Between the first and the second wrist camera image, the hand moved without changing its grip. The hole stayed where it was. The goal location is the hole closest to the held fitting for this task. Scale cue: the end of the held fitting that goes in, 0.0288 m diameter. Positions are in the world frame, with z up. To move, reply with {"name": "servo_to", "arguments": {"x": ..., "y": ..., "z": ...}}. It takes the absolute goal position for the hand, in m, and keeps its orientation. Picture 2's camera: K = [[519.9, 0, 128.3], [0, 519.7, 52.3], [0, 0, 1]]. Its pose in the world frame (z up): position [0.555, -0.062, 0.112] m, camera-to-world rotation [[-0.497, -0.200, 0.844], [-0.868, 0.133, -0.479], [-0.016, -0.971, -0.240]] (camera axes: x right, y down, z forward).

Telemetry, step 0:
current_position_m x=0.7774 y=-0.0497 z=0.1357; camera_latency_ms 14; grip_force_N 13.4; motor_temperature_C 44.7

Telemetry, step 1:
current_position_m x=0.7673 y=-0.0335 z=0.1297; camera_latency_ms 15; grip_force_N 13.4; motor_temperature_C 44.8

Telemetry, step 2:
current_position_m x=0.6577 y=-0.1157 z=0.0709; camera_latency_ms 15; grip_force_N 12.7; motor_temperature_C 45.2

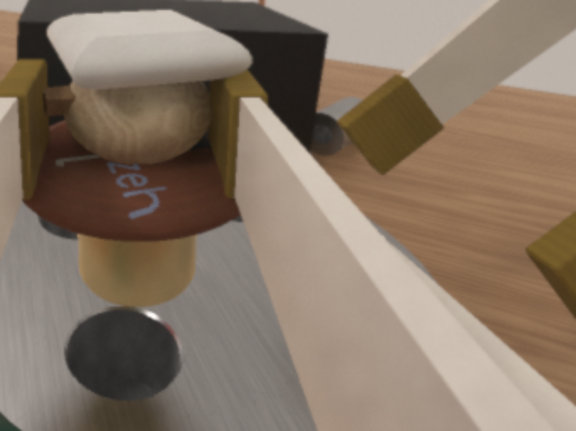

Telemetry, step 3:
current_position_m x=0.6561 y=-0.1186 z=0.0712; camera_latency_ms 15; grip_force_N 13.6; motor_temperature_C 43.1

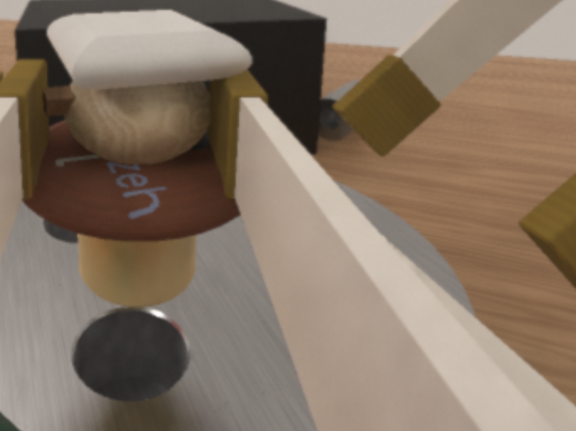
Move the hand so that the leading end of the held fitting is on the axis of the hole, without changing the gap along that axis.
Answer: {"name": "servo_to", "arguments": {"x": 0.6559, "y": -0.1162, "z": 0.0712}}
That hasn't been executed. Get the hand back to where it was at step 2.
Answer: {"name": "servo_to", "arguments": {"x": 0.6577, "y": -0.1157, "z": 0.0709}}
